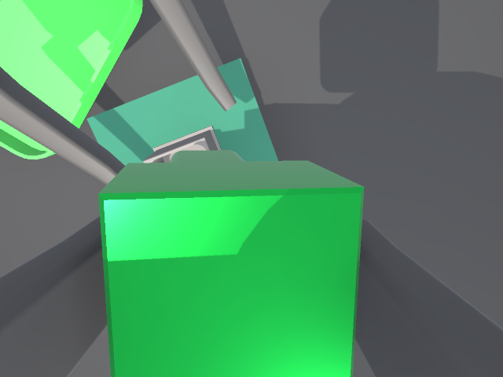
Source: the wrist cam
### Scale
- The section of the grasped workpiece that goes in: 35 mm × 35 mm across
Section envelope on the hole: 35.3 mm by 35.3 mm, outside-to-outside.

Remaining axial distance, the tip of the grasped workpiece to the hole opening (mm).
Hard to tell when looking along the axis: roughly 16 to 42 mm. A look from the side would help.
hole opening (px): (186, 179)
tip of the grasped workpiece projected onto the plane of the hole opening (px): (211, 170)
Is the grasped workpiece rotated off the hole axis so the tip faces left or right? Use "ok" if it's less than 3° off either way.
left
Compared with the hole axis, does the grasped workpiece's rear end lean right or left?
right
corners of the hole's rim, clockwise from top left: (146, 162), (202, 141), (225, 196), (170, 216)
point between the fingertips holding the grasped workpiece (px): (232, 256)
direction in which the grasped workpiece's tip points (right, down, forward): [-0.15, -0.20, 0.97]
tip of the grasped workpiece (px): (206, 185)
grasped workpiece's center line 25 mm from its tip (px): (208, 195)
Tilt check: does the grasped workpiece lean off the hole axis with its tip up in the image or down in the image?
down
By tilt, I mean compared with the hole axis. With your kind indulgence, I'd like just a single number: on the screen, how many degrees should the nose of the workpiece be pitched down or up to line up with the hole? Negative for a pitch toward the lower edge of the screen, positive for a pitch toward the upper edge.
+2.6°
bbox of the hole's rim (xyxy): [146, 141, 225, 216]
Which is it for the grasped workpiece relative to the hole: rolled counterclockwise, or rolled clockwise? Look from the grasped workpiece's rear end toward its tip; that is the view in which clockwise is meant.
clockwise
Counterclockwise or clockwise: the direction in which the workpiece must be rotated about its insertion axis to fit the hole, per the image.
counterclockwise
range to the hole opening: 24.9 cm
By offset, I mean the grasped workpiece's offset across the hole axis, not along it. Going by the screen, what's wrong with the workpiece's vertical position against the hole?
It's high
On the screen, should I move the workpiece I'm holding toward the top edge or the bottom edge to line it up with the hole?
bottom
